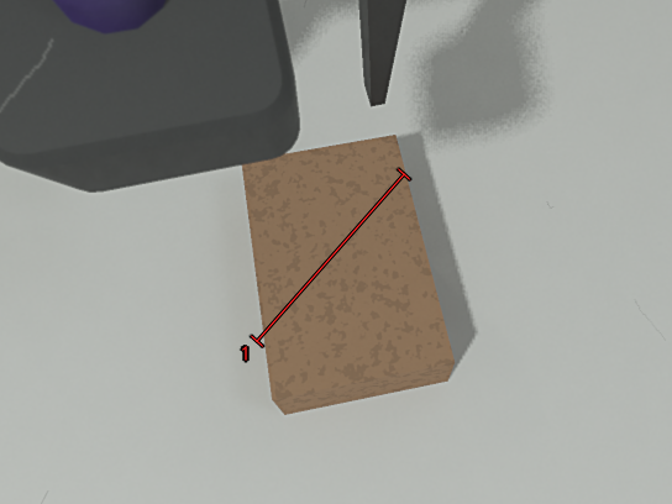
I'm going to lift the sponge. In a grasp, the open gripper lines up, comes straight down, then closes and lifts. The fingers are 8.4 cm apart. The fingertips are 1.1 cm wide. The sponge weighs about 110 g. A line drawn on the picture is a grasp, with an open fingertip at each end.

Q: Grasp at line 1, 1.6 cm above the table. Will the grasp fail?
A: Yes
